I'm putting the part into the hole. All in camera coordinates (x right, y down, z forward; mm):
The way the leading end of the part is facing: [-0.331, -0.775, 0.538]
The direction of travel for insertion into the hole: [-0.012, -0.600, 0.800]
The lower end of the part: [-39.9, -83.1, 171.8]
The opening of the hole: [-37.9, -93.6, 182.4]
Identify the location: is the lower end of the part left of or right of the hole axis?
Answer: Left
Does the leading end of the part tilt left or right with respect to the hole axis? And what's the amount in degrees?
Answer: Left, 19°
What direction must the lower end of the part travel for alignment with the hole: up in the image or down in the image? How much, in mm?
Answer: Up, 2 mm
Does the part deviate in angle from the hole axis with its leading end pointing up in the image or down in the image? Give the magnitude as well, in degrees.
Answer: Up, 17°
